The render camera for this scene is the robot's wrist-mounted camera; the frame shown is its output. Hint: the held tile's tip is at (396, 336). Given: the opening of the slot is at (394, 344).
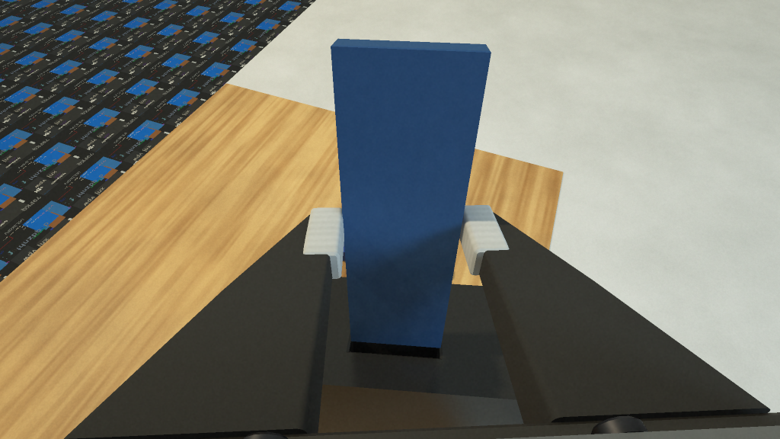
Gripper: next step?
It's lined up and straight, so guide it straight in.

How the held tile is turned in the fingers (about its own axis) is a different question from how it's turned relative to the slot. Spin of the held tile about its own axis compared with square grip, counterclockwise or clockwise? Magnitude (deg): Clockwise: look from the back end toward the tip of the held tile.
7° clockwise

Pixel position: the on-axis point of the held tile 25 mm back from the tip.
(399, 276)

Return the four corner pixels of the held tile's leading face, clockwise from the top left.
(353, 326), (439, 332), (440, 348), (351, 341)

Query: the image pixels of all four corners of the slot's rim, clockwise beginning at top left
(352, 331), (439, 338), (440, 357), (348, 350)

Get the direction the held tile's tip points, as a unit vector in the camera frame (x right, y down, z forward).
[-0.02, 0.80, 0.59]

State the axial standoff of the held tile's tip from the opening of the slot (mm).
4.0

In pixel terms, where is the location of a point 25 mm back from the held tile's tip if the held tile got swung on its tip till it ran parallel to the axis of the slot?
(398, 276)

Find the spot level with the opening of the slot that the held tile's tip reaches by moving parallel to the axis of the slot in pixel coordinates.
(395, 345)

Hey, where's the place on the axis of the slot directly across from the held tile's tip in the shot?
(395, 335)

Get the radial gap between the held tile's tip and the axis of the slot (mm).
0.5
